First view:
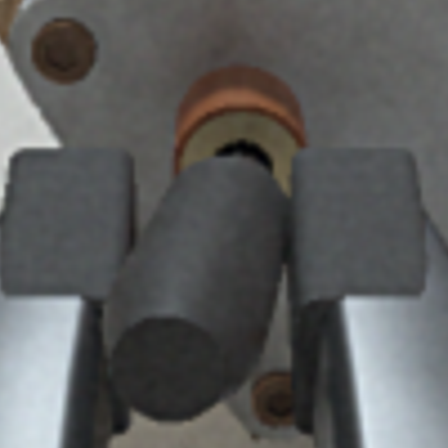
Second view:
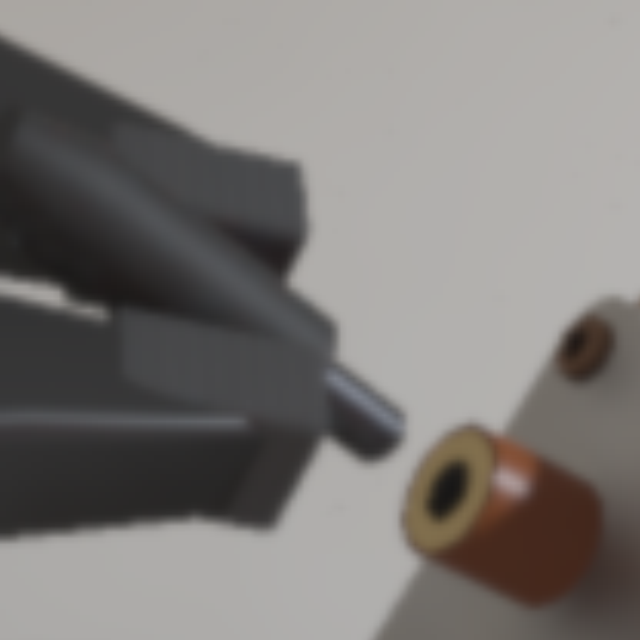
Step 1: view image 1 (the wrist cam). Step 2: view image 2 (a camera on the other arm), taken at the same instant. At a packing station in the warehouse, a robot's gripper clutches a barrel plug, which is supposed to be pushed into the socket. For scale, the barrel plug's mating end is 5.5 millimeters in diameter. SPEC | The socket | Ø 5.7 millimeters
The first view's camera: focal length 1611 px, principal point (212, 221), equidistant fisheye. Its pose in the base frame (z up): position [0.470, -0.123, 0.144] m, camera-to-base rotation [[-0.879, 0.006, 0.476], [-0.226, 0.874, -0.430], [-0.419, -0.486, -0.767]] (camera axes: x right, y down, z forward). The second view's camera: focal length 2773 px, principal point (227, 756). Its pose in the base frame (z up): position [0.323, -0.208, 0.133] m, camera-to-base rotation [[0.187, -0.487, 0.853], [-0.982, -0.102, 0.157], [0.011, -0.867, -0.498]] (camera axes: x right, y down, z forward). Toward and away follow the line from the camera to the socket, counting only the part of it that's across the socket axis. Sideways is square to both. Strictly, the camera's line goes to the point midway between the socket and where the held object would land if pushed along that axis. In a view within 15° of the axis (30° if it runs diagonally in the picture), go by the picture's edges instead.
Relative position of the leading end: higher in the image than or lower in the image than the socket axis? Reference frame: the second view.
higher

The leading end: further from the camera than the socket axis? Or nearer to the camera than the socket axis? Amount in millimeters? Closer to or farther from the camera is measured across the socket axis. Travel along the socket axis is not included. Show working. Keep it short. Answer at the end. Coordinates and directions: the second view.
The second view: leading end at (389, 442), socket at (448, 490)
The first view: leading end at (240, 185), socket at (241, 170)
Let g be the gap along the axis, d the offset away from the second view's camera, and s the offset downward in the second view
s ≈ -1.4 mm
In the second view it looks 6.1 mm out along the axis: 0.83 g + 0.55 d = 6.1
In the first view it looks -0.2 mm across the axis (right is positive): -0.81 d + 0.59 s = -0.2
Solving: g = 7.9 mm, d = -0.8 mm
=> 0.8 mm nearer

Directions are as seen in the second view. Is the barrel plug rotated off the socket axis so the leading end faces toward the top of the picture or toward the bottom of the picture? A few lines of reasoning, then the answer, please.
Leading end at (389, 442)
30 mm back along its center line: (116, 237)
If it were straight, that would be at (89, 292)
The difference has a component of 61.2 px toward the top of the picture
At about 13.3 px/mm, that's 61.2 / 13.3 = 4.6 mm
Its back end leans asin(4.6 / 30) = 9° that way, so its leading end points toward the bottom of the picture
=> down
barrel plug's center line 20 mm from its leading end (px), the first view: (212, 256)
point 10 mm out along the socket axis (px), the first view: (243, 212)
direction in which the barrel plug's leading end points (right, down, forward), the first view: [0.11, -0.27, 0.96]
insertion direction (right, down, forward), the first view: [0.00, -0.37, 0.93]
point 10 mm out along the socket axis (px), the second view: (357, 444)
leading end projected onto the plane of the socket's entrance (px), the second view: (460, 478)
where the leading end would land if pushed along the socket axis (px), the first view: (238, 153)

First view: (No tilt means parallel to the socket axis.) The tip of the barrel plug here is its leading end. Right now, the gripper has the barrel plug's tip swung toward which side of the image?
Right
